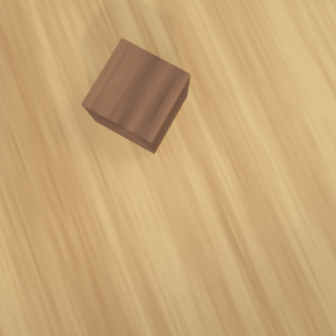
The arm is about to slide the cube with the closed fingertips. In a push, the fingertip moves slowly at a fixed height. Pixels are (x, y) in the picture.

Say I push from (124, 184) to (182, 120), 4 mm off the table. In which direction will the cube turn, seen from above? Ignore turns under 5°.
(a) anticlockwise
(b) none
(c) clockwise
a
